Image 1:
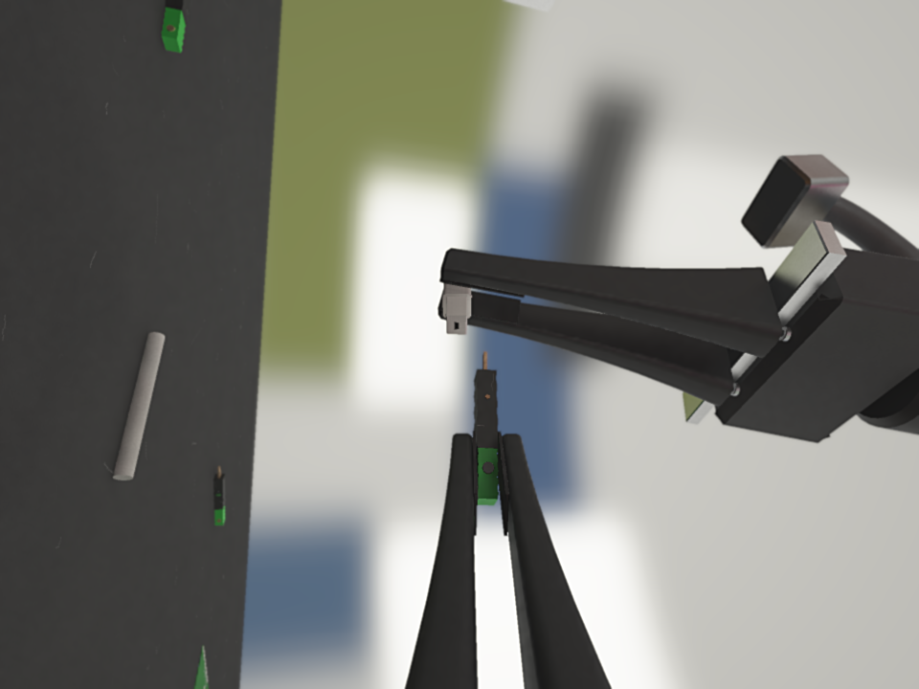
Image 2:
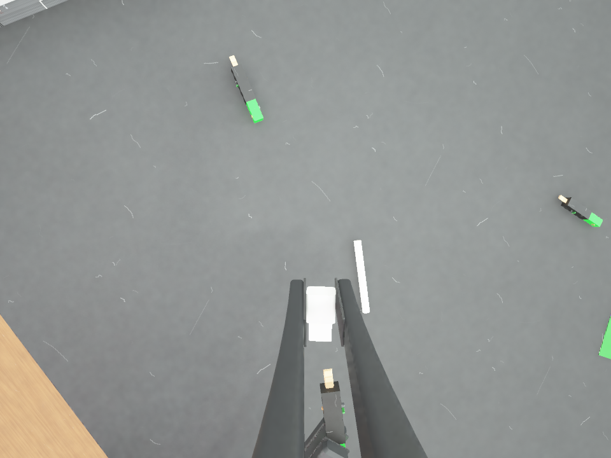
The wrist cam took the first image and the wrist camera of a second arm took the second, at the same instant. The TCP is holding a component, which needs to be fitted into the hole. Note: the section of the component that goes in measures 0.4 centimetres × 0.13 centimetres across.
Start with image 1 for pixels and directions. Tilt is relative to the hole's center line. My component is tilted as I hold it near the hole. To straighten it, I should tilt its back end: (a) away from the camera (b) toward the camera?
b
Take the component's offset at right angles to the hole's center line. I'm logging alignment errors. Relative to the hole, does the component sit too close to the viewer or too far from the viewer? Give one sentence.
It sits too far from the viewer.
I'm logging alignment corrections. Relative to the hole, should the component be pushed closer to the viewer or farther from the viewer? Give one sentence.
It should be pushed closer to the viewer.
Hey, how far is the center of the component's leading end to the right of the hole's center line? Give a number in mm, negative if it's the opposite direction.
10
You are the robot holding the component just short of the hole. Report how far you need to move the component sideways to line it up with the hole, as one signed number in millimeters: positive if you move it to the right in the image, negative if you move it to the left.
-10 mm
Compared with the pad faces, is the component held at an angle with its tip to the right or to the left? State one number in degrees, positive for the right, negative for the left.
0
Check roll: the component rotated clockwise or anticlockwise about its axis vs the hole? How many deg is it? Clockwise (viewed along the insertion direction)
Can't tell exactly from this view: probably between 13° clockwise and 16° anticlockwise. A closer look or another angle would help.
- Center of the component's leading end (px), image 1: [484, 353]
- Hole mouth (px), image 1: [456, 325]
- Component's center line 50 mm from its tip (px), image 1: [486, 492]
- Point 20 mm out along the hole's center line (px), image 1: [455, 368]
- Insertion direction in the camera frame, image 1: [0.01, -0.76, 0.64]
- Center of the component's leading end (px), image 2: [327, 369]
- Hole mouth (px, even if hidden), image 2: [320, 337]
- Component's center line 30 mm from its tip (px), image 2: [334, 425]
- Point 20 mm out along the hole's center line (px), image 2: [319, 374]
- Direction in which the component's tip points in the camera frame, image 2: [-0.12, -0.97, -0.19]
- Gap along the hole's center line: 10 mm
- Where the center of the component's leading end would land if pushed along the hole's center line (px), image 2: [327, 349]
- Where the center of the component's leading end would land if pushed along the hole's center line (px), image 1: [484, 332]
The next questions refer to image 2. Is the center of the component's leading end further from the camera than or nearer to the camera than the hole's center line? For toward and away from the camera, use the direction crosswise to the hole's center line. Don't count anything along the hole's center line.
Nearer
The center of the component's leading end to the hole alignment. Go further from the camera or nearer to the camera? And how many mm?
Further, 10 mm
